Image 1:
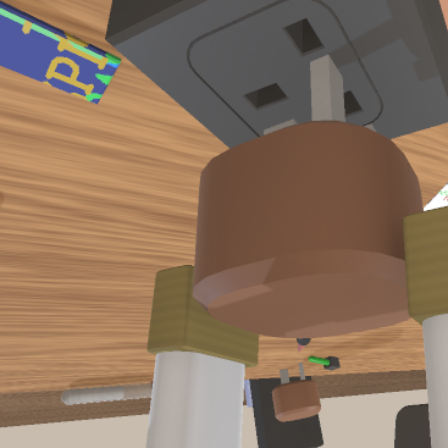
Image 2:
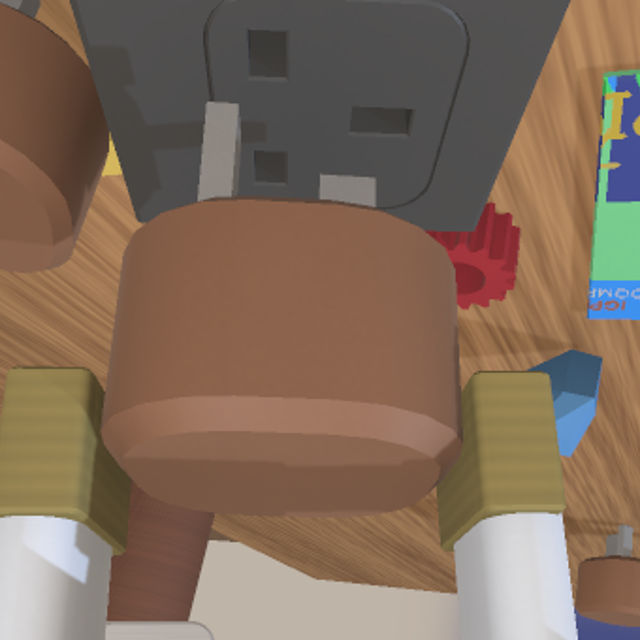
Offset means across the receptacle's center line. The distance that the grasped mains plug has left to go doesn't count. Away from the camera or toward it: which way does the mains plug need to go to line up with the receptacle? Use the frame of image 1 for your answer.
away

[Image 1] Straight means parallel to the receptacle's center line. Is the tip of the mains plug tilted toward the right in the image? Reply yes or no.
no

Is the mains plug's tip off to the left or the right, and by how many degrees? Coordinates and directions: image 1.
The left, 2°

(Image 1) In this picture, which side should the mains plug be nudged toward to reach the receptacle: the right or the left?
It should be nudged toward the left.

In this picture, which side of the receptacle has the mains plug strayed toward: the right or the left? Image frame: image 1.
It has strayed toward the right.

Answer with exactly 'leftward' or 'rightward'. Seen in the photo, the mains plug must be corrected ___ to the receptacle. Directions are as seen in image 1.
leftward
